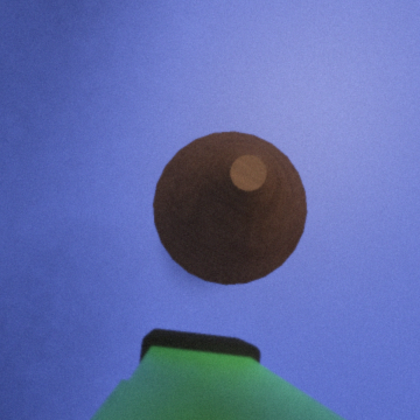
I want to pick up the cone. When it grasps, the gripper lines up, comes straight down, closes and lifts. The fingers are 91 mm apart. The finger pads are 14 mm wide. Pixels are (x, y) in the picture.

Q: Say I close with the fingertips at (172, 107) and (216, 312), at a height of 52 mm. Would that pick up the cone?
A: No
